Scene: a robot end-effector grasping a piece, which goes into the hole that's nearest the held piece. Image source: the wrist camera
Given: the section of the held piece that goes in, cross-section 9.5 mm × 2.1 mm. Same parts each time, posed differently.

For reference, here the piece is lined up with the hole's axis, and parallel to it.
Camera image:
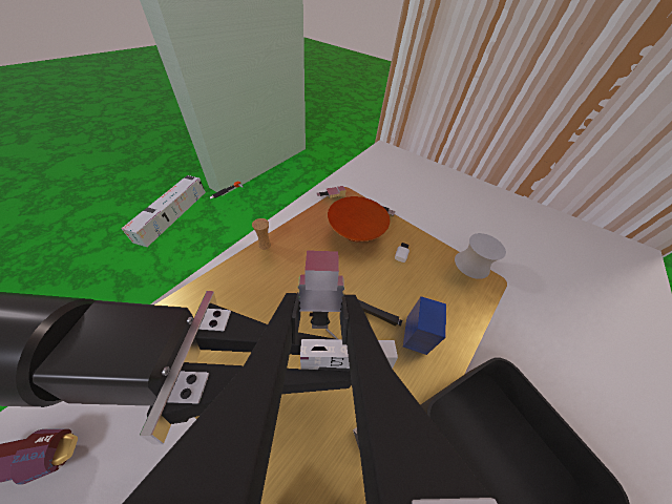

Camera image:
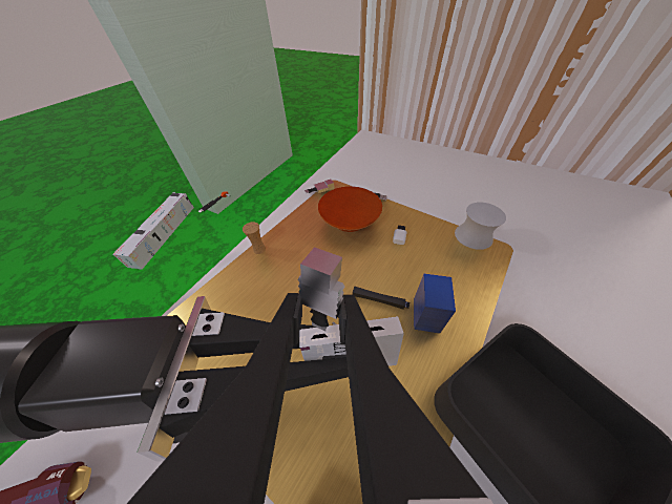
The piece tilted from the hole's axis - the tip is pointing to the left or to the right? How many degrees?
Left, 7.0°

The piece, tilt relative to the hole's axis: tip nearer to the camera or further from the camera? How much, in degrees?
Further, 2.2°

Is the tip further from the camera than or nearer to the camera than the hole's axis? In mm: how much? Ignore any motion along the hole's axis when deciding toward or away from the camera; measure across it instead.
Nearer, 0.7 mm

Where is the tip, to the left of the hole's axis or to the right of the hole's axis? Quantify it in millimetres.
Right, 1.3 mm
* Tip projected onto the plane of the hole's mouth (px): (321, 336)
